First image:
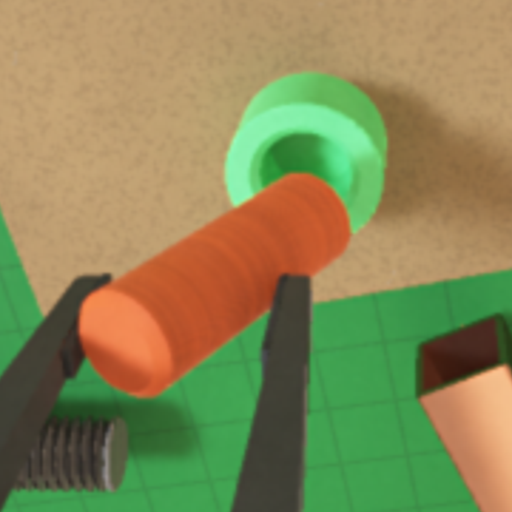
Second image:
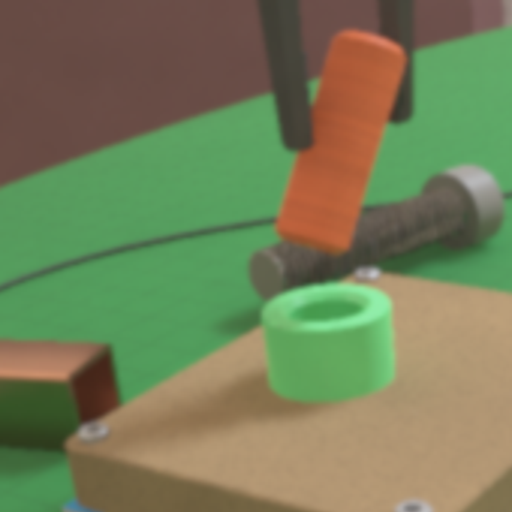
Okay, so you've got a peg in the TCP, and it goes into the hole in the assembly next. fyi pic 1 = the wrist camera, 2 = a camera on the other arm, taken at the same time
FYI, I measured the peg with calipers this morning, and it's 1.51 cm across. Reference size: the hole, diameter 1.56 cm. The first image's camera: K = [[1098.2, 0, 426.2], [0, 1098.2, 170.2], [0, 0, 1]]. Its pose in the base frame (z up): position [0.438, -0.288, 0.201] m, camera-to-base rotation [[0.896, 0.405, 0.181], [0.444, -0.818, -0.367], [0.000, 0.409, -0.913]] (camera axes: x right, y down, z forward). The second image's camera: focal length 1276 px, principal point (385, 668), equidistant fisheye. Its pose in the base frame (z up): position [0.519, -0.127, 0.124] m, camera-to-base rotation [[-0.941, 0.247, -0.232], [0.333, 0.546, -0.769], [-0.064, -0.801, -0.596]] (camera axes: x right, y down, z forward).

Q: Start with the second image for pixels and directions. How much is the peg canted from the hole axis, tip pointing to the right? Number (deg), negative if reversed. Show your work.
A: Tip at (308, 247)
30 mm back along its center line: (351, 105)
If it were straight, that would be at (295, 101)
The difference has a component of 56.8 px to the right
At about 5.18 px/mm, that's 56.8 / 5.18 = 11.0 mm
Its rear end leans asin(11.0 / 30) = 22° that way, so its tip points to the left
=> -22
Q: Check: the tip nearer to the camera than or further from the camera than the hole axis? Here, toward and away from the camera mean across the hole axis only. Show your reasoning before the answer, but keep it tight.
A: The second image: tip at (308, 247), hole at (325, 305)
The first image: tip at (315, 214), hole at (304, 178)
Let g be the gap along the axis, d the offset away from the second image's camera, and s the offset to the right in the second image
s ≈ -2.3 mm
In the second image it looks 12.1 mm out along the axis: 0.94 g + 0.34 d = 12.1
In the first image it looks 5.0 mm out along the axis: 0.43 g + 0.81 d - 0.4 s = 5.0
Solving: g = 13.7 mm, d = -2.2 mm
=> Nearer
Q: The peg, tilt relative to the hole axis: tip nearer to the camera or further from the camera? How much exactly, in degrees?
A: 20° nearer
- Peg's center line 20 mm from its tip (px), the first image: (235, 268)
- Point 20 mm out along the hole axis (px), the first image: (291, 233)
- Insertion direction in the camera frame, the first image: [0.00, -0.41, 0.91]
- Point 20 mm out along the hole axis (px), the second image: (317, 213)
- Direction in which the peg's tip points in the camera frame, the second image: [-0.28, 0.92, 0.26]
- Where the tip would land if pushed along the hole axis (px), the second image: (314, 310)
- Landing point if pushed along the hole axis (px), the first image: (322, 178)
